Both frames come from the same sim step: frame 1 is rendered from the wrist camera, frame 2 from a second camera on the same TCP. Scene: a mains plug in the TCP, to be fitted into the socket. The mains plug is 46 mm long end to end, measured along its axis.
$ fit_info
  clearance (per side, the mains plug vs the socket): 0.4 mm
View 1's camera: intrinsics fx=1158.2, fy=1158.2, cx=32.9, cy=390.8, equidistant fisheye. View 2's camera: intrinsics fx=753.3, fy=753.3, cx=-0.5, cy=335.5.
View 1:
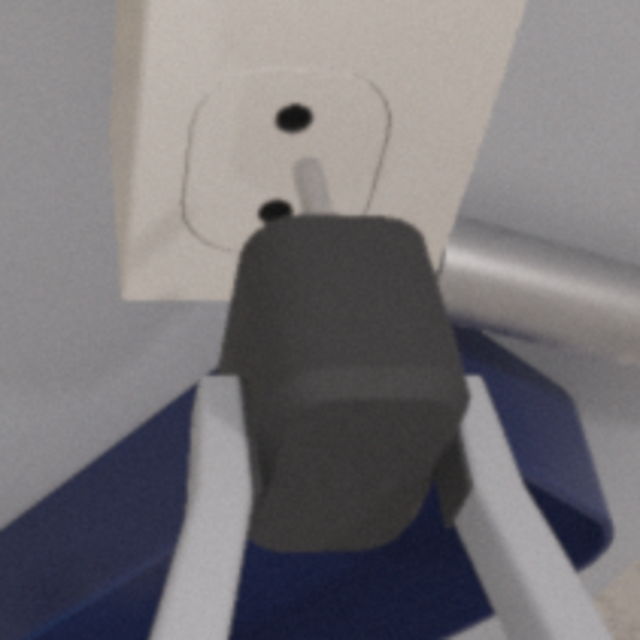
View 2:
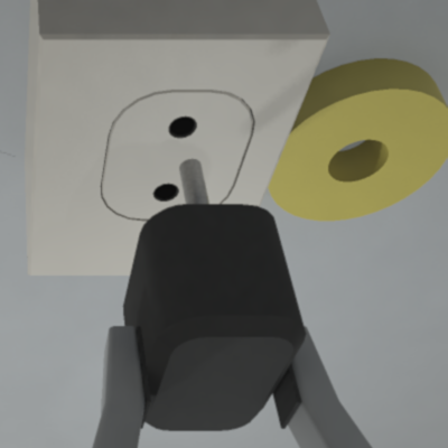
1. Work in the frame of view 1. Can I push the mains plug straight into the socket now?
Yes. It's lined up and straight, so guide it straight in.
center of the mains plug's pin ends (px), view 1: (295, 215)
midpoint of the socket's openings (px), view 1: (284, 167)
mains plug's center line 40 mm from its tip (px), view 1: (342, 439)
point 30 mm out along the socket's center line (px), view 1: (316, 314)
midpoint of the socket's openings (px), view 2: (173, 161)
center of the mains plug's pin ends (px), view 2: (180, 198)
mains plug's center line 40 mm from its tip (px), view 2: (209, 358)
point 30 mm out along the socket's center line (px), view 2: (193, 268)
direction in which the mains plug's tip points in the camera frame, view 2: [0.00, -0.83, 0.56]
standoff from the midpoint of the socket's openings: 10.9 mm
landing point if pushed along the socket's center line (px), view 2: (173, 162)
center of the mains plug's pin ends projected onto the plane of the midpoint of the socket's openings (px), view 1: (284, 166)

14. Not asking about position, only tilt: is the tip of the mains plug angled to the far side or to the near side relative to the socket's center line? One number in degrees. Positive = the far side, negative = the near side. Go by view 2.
0

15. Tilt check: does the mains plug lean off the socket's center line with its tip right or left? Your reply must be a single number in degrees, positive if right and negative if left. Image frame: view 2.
0
